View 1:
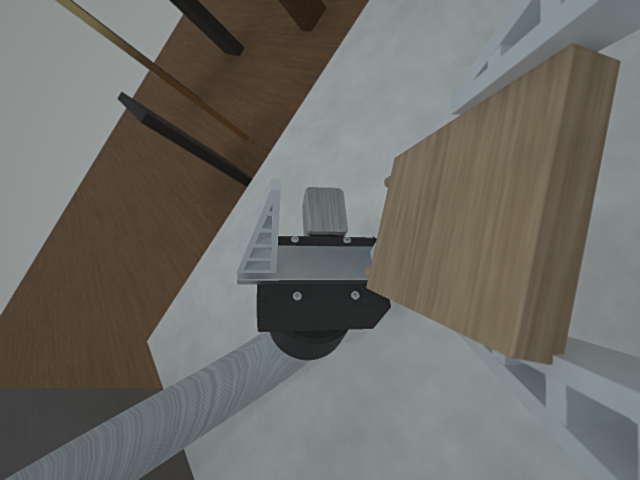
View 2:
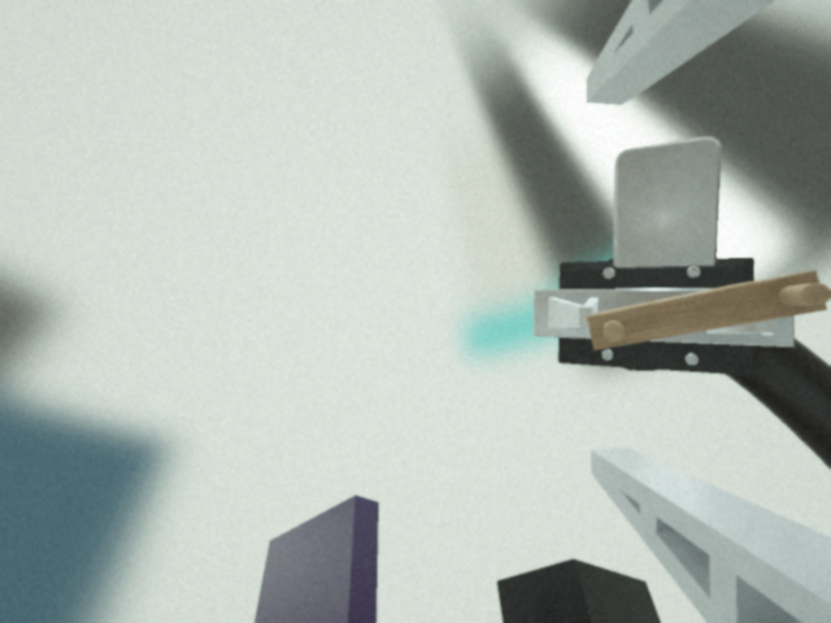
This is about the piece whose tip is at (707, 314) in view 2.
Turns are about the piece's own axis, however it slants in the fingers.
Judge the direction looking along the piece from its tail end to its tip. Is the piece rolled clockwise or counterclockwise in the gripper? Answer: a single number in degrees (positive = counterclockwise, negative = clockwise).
-14

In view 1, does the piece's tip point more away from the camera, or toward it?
away

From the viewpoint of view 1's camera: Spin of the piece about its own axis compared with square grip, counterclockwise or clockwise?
clockwise

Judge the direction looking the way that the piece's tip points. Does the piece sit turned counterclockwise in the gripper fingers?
no
